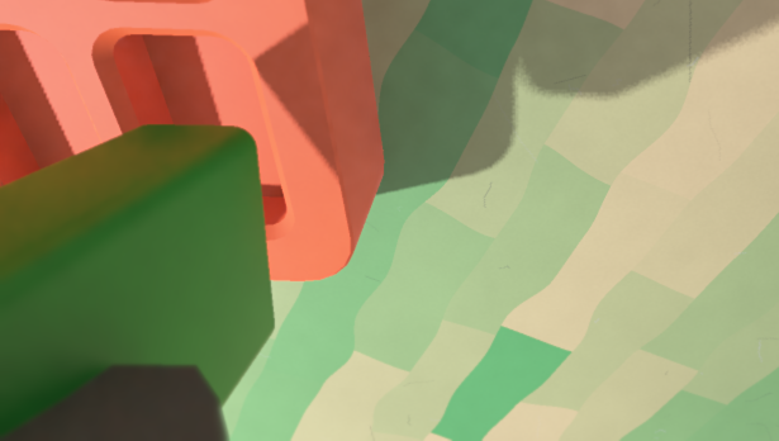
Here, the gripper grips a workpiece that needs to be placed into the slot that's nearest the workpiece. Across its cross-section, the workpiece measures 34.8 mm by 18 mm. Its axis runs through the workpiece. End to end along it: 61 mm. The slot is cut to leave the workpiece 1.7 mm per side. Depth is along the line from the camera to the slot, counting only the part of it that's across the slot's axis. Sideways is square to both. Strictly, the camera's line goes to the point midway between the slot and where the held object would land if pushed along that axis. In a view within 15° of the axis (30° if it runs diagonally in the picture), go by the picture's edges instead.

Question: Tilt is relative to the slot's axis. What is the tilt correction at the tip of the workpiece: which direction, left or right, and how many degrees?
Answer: Left, 10°
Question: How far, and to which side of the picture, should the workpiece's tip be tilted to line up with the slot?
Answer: 10° to the left
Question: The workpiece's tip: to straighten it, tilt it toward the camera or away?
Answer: Toward, by 16°.
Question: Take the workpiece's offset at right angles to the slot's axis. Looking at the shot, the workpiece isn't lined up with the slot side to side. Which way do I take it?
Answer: Left
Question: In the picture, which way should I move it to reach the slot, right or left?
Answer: left
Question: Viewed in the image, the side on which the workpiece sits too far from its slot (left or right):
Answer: Right
